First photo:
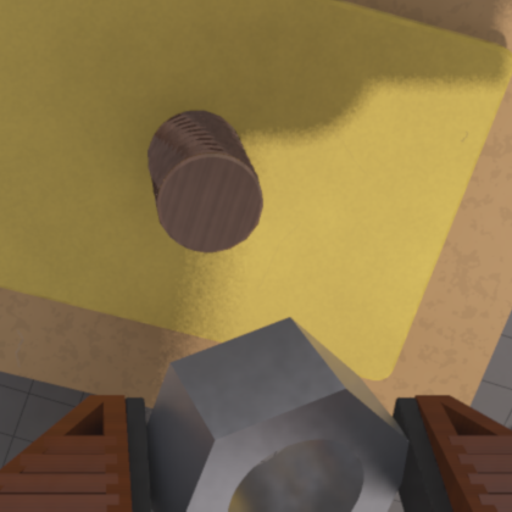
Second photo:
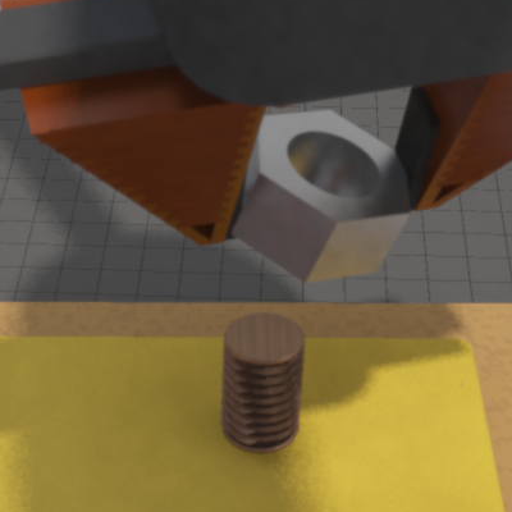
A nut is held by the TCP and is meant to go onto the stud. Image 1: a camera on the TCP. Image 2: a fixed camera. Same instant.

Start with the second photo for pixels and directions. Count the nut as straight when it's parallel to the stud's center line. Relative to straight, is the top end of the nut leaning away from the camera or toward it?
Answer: It leans 4 degrees toward the camera.
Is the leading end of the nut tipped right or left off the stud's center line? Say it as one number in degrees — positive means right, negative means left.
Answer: -19
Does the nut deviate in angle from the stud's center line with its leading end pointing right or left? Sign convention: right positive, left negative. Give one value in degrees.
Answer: -19
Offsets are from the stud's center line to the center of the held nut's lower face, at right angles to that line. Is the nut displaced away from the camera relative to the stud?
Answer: No
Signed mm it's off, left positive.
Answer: -5.6 mm
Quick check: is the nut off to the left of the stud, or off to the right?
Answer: It's off to the right.
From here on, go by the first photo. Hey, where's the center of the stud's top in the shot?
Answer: x=210, y=204
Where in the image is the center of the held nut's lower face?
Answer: x=246, y=418
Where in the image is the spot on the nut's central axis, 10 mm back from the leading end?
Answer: x=282, y=476
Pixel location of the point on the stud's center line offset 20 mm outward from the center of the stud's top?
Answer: x=227, y=258
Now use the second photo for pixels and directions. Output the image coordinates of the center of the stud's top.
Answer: x=264, y=335
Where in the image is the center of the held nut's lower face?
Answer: x=302, y=225
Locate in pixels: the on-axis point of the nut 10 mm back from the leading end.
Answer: x=325, y=180
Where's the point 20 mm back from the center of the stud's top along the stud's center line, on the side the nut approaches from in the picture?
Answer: x=268, y=251
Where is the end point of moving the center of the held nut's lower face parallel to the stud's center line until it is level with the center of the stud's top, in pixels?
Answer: x=291, y=382
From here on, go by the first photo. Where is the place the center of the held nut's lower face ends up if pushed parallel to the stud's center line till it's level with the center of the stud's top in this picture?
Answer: x=213, y=295
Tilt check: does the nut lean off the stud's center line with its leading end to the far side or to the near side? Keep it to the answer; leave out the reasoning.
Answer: near side
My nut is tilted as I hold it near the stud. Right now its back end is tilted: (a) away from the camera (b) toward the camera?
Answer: a
